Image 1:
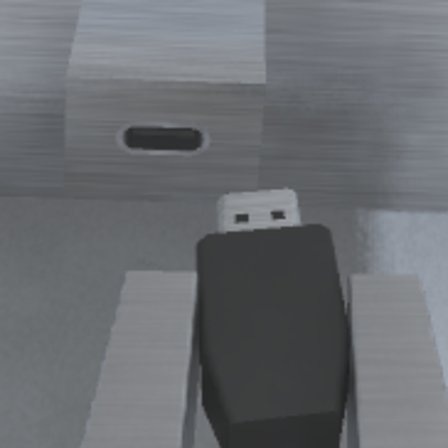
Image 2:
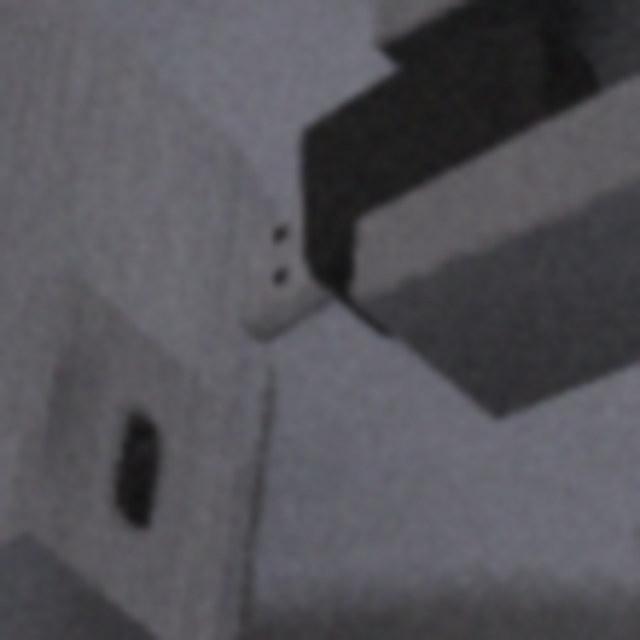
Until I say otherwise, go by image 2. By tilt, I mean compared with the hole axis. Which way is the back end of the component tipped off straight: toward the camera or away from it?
The back end is tipped away from the camera.
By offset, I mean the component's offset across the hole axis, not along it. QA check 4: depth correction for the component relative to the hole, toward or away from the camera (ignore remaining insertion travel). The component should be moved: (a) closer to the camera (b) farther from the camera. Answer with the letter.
a
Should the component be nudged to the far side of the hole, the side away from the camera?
No
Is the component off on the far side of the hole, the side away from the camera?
Yes
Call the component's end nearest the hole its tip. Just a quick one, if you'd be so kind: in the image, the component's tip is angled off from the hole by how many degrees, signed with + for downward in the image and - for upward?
+3.0°
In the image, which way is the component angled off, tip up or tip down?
Tip down
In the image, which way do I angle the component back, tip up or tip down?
Tip up
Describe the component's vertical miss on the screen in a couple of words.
Too far up
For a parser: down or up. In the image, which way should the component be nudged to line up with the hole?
down
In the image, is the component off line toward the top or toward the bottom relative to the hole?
Toward the top
